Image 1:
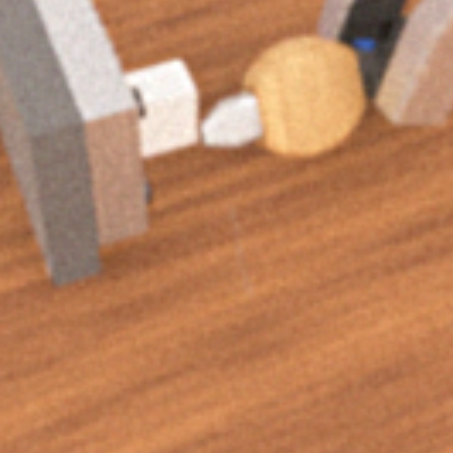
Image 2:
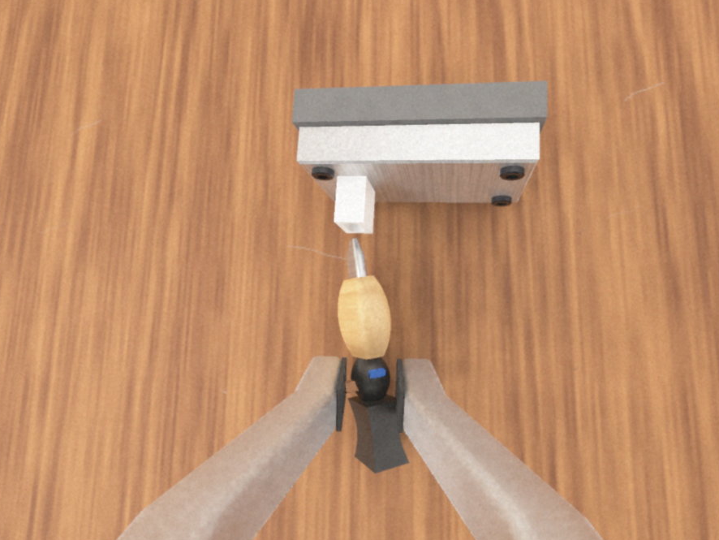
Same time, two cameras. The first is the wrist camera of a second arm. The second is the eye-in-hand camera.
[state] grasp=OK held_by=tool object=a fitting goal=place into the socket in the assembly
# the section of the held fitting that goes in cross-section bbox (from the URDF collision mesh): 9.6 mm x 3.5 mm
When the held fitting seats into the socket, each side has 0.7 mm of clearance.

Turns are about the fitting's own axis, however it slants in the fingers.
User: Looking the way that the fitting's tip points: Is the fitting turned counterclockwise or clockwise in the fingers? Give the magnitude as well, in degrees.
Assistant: 22° clockwise
